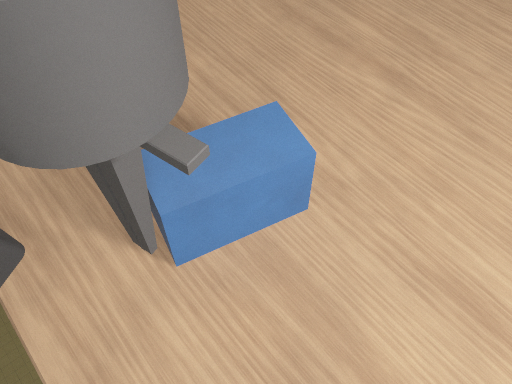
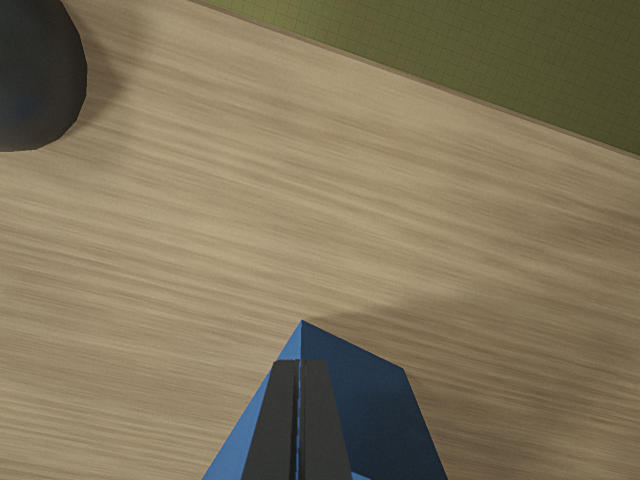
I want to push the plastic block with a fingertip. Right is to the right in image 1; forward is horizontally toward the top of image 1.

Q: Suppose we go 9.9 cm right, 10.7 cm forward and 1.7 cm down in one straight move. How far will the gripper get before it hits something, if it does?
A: About 1.3 cm
